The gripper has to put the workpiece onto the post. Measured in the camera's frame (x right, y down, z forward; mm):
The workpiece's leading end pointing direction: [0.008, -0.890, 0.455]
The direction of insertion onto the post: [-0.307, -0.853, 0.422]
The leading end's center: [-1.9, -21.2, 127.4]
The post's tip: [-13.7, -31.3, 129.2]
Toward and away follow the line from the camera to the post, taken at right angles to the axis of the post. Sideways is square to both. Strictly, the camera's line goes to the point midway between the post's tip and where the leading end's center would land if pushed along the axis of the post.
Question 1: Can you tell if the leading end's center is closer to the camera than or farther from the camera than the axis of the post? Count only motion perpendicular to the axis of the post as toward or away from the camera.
Farther
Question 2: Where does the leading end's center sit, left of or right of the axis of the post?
Right
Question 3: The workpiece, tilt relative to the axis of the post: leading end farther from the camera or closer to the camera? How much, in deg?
Farther, 4°
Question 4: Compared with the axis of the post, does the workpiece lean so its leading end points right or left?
Right
